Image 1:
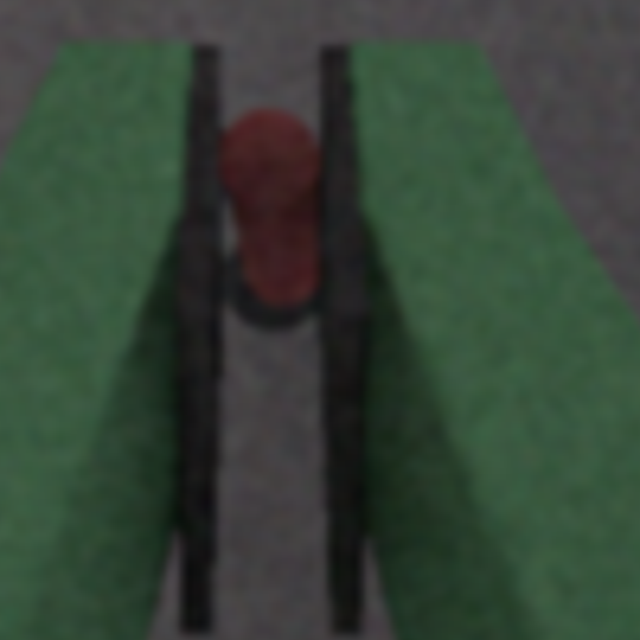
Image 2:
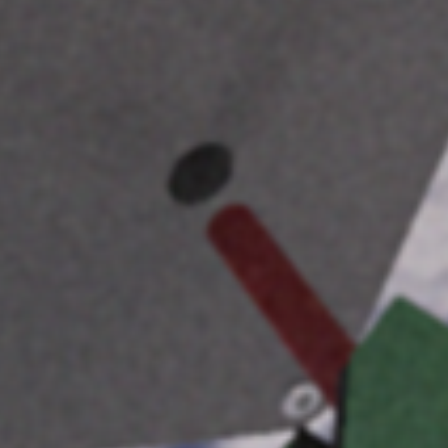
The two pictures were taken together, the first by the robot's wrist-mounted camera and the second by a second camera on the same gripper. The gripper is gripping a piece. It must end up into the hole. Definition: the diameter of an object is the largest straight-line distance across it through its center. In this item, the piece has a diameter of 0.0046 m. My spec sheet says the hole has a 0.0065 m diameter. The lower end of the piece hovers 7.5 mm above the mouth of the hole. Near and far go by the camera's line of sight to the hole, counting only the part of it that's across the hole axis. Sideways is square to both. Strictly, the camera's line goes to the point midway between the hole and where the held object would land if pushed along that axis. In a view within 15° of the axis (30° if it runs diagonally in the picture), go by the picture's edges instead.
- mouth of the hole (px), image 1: (273, 280)
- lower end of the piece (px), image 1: (283, 267)
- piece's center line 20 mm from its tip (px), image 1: (277, 221)
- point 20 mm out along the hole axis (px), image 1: (273, 186)
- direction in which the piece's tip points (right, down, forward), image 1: [0.01, 0.16, 0.99]
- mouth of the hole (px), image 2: (202, 175)
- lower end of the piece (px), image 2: (230, 226)
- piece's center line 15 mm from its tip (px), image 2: (304, 323)
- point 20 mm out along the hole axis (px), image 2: (319, 311)
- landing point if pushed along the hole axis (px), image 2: (189, 176)
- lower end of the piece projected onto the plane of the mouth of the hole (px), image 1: (282, 298)
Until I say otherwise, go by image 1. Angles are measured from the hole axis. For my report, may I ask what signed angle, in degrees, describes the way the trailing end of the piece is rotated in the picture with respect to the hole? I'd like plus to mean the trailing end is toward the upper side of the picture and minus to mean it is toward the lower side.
-8°
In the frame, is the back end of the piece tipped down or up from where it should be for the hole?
down
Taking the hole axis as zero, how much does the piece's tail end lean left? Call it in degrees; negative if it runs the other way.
1
